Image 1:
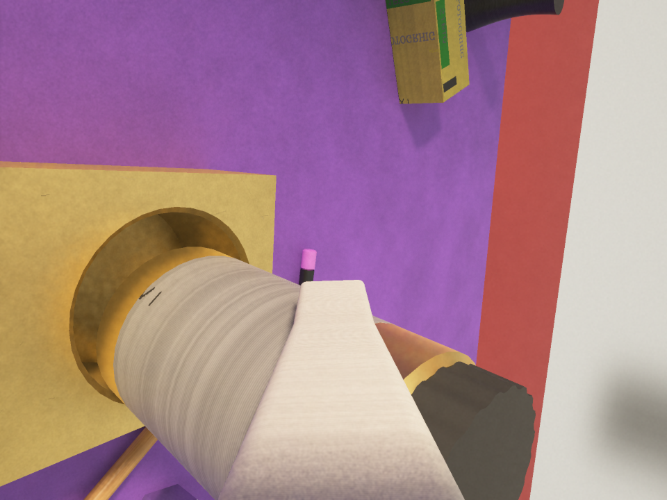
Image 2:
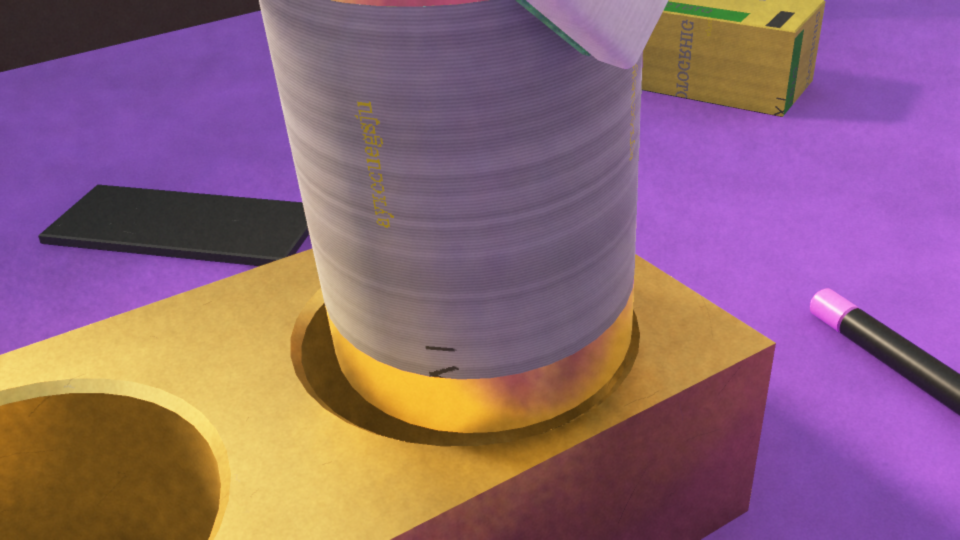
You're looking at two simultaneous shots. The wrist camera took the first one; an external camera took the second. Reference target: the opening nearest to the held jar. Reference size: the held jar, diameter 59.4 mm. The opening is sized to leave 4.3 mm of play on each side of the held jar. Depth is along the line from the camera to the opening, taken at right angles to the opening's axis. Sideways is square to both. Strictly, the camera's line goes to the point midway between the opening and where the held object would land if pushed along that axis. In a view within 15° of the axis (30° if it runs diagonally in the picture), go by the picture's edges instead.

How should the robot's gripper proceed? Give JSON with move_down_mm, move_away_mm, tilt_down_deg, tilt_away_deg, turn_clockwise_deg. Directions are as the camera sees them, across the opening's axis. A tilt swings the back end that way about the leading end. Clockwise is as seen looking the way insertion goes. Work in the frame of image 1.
{"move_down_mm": -5.3, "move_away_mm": -3.6, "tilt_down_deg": -6, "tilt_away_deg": 3, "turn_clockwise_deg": 0}
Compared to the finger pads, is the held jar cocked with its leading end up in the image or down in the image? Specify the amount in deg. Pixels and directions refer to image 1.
3 deg up
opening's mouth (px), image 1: (175, 307)
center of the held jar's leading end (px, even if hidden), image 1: (181, 326)
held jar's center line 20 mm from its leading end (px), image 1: (212, 346)
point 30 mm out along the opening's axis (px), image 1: (229, 329)
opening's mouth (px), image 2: (464, 327)
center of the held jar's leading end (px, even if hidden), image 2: (483, 329)
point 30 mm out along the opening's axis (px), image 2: (459, 199)
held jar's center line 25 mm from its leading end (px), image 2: (474, 228)
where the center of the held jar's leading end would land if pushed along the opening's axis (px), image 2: (483, 341)
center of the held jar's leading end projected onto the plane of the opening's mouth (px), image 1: (176, 324)
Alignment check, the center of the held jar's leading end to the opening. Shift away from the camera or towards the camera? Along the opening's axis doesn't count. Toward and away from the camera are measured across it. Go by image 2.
away
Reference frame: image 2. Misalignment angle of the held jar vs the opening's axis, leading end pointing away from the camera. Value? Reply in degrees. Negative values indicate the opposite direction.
6
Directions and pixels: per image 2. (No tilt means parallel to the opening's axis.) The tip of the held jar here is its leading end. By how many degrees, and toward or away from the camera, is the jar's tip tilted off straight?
6 degrees, away from the camera.
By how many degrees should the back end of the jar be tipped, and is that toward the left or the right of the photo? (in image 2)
2°, toward the right.
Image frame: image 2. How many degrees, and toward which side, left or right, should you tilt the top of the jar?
2 degrees, right
